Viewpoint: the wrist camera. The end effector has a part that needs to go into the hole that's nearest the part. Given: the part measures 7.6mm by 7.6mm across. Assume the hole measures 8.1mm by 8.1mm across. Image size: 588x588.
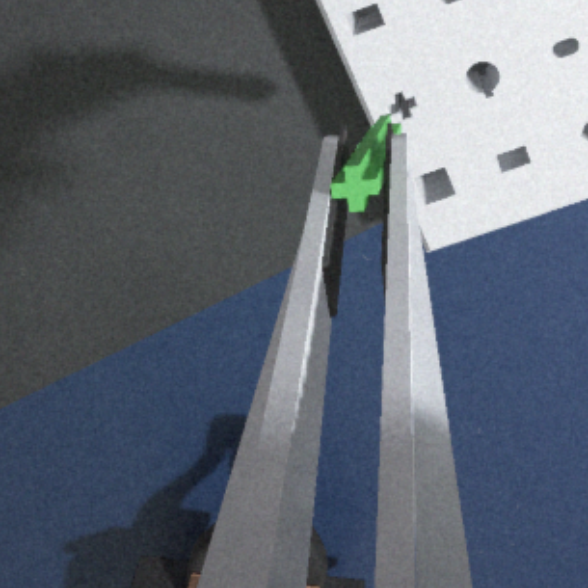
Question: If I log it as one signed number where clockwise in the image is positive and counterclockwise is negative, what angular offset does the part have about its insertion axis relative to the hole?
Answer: 14°
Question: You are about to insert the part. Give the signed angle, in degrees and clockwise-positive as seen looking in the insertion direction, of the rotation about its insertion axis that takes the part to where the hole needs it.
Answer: -14°
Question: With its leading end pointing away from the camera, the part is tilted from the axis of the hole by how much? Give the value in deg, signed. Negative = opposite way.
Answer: 15
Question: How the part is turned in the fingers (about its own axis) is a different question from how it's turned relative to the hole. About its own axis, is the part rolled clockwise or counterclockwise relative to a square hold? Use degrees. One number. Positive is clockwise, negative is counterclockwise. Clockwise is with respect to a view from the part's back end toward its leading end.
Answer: -4
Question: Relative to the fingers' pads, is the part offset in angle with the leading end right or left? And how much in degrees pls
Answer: right, 2°
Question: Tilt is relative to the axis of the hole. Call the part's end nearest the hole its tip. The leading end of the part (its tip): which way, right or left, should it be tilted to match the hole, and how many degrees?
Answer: Left, 4°
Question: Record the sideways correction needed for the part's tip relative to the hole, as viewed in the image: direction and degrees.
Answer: Left, 4°
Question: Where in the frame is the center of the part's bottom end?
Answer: [387, 128]
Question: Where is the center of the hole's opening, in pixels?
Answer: [401, 106]
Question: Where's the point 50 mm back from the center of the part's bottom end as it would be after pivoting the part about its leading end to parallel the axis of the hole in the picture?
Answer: [377, 235]
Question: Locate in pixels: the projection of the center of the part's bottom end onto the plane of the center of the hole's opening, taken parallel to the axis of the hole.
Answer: [389, 104]
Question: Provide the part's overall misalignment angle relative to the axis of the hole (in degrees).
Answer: 15°
